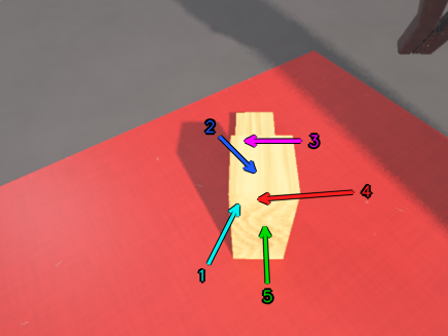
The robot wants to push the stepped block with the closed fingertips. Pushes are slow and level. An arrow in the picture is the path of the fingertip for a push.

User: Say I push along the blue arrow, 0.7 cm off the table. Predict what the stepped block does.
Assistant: It slides, and turns clockwise by about 25° (seen from above).
